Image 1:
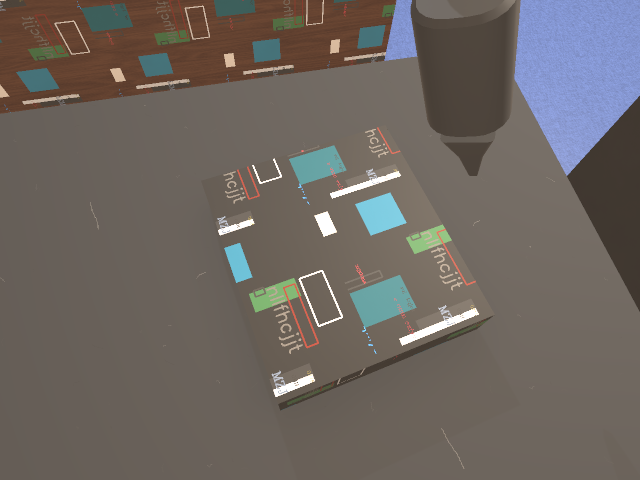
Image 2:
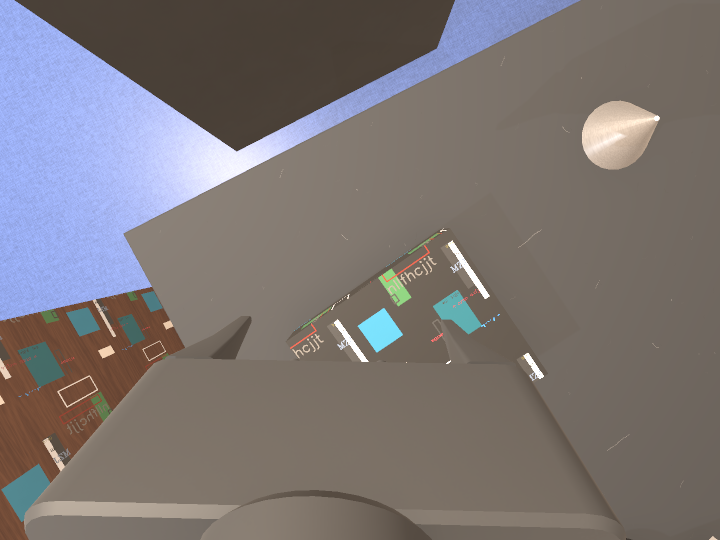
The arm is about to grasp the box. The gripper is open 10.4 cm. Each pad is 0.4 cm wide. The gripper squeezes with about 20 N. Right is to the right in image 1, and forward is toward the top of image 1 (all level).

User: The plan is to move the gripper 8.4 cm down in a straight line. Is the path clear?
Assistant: Yes
